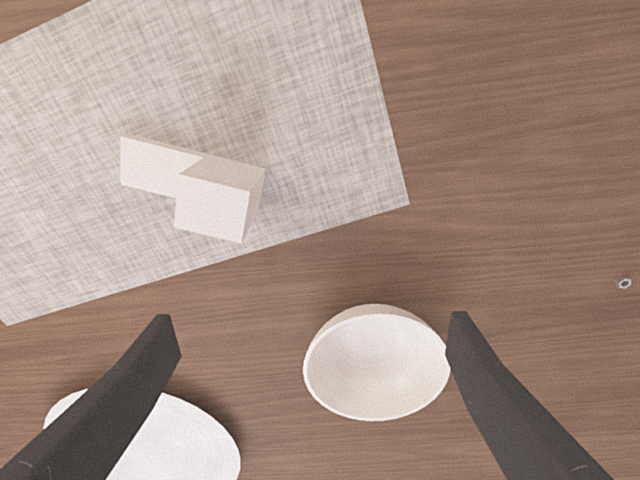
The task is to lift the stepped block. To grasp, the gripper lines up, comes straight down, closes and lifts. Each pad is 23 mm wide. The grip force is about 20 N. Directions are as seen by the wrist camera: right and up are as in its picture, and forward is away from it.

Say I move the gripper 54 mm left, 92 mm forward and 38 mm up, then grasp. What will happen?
The fingers miss it, and close on air.

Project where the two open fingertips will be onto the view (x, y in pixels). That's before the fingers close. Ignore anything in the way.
[154, 241] and [313, 238]

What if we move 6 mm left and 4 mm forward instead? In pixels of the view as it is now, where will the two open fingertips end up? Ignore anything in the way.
[165, 333] and [428, 331]

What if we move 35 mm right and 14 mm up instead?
[263, 302] and [537, 299]

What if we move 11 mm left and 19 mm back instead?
[120, 352] and [436, 351]

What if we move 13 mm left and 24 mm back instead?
[104, 358] and [435, 356]

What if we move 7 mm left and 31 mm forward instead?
[189, 318] and [409, 316]

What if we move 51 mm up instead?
[176, 210] and [447, 203]

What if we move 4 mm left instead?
[166, 336] and [437, 334]
